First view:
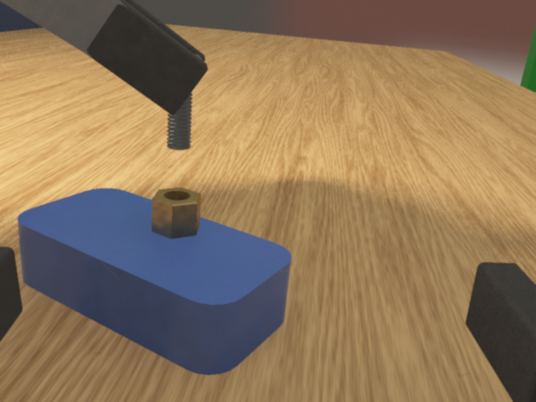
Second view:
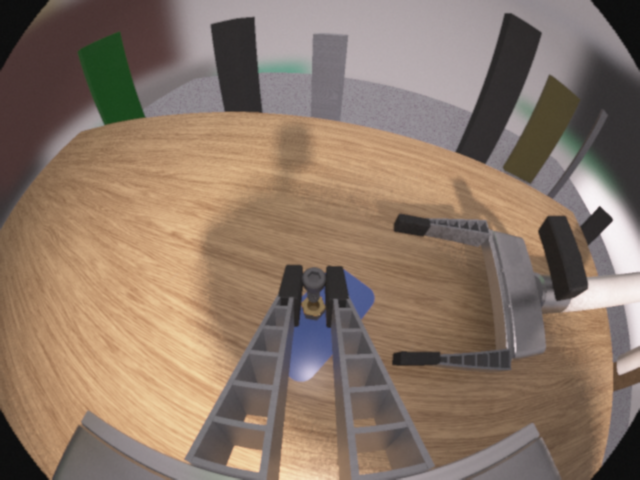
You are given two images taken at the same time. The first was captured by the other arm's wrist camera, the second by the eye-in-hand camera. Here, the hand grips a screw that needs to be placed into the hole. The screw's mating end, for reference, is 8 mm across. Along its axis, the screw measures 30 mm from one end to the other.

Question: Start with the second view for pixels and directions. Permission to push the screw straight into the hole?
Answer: Yes. It's lined up and straight, so push it straight in.
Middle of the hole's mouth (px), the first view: [177, 195]
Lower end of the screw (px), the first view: [178, 147]
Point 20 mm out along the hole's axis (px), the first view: [178, 138]
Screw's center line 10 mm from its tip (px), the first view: [179, 117]
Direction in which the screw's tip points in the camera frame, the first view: [-0.08, 0.93, 0.35]
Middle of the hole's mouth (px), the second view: [313, 305]
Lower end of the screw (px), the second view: [313, 296]
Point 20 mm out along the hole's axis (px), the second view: [313, 295]
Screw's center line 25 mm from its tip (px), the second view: [314, 280]
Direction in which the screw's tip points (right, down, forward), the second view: [-0.04, 0.57, 0.82]
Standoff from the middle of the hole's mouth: 17.0 mm
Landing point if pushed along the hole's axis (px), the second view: [313, 305]
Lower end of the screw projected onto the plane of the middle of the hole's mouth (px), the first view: [177, 195]
